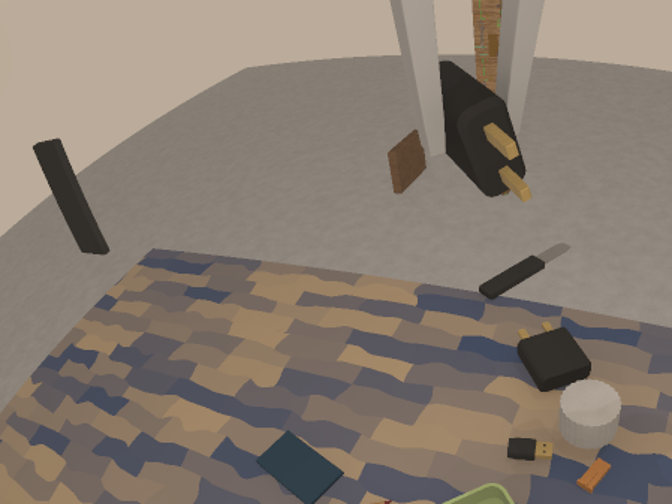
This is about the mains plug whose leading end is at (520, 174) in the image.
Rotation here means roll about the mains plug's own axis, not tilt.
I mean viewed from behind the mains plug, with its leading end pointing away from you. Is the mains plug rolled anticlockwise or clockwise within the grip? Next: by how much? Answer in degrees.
Clockwise, 17.9 deg
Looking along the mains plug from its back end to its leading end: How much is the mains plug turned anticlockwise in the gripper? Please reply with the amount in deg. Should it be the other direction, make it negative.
-17.9
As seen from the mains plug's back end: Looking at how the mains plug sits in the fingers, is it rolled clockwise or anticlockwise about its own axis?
Clockwise
